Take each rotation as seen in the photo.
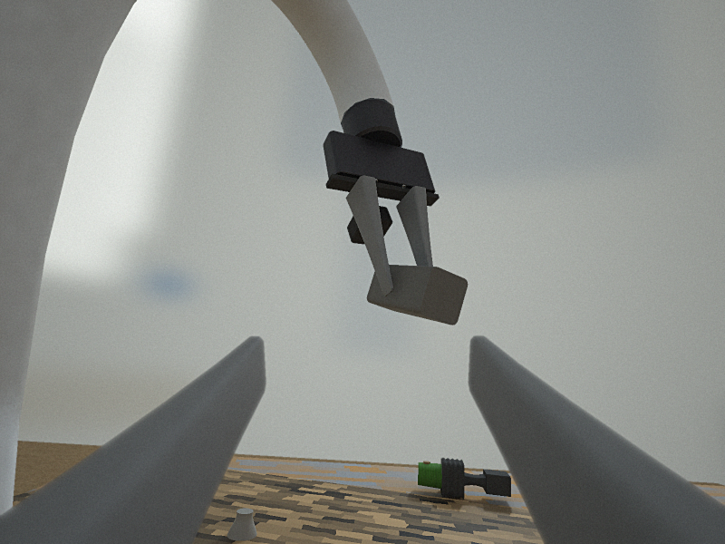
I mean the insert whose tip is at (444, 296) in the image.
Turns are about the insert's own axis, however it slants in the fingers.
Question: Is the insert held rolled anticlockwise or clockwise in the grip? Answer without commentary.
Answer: Clockwise

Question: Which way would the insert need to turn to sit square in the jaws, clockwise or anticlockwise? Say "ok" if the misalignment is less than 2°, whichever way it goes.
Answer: Anticlockwise
